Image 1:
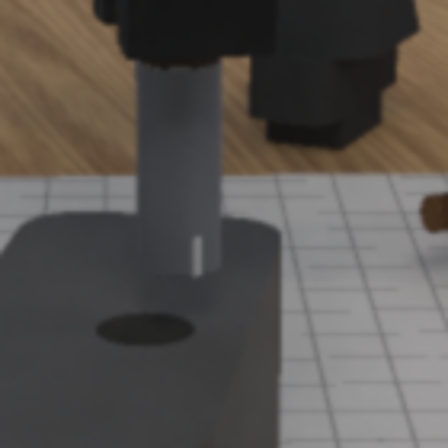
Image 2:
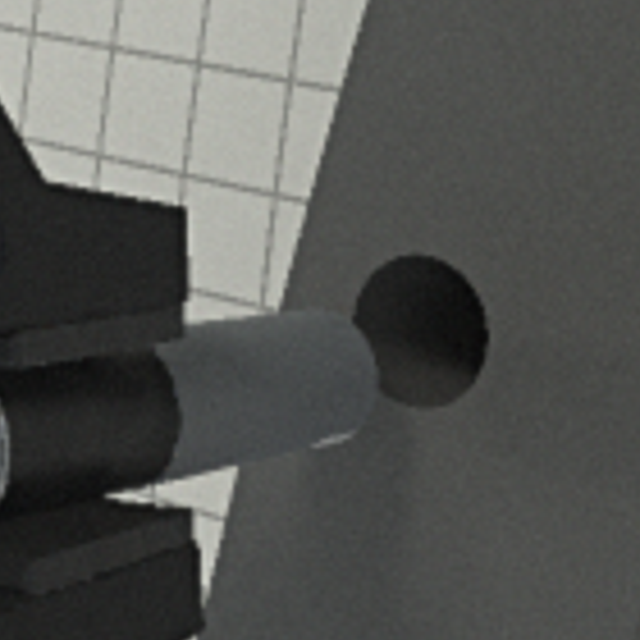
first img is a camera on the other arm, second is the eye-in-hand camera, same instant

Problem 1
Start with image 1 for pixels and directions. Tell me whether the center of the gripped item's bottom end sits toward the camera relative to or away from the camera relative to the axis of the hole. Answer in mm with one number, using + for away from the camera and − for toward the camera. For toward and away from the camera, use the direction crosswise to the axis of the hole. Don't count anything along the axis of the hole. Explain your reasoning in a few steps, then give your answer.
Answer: Image 1: tip at [179, 265], hole at [145, 329]
Image 2: tip at [322, 375], hole at [419, 332]
Let g be the gap along the axis, d the offset away from image 1's camera, and s the offset to the right in image 1
s ≈ 4.4 mm
In image 1 it looks 7.9 mm out along the axis: 0.94 g + 0.34 d = 7.9
In image 2 it looks 1.7 mm across the axis (down is positive): 0.91 d - 0.4 s = 1.7
Solving: g = 7.0 mm, d = 3.8 mm
Answer: 3.8
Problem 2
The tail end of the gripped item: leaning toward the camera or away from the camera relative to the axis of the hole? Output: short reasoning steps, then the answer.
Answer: If it were straight, the gripped item would be seen about 72° from end-on
It's seen about 70° from end-on
Its tail end leans 72 - 70 = 2° toward the camera, so its tip points away from the camera
Answer: Toward
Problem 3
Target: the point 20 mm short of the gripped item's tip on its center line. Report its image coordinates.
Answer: [178, 110]
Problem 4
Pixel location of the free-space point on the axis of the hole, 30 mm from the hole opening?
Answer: [141, 93]
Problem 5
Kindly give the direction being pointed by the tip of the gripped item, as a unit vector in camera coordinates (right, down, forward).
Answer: [-0.02, 0.90, 0.43]
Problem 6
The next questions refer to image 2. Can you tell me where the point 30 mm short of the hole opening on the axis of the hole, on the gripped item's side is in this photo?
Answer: [207, 379]
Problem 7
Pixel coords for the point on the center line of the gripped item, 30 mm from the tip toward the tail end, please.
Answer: [84, 417]
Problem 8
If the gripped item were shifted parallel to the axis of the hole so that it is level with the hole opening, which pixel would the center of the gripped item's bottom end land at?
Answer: [366, 364]
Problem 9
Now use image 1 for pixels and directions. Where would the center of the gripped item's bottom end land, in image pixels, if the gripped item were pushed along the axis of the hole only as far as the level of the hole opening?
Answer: [179, 318]
